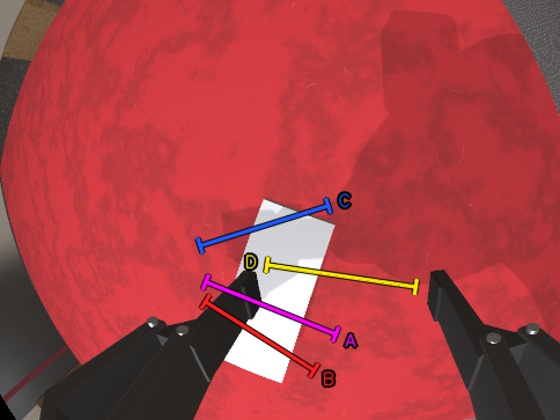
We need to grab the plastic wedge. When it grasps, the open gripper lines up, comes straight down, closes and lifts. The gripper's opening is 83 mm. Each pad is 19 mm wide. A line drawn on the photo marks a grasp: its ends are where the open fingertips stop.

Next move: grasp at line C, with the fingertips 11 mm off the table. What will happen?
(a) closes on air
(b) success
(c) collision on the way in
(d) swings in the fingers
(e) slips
e
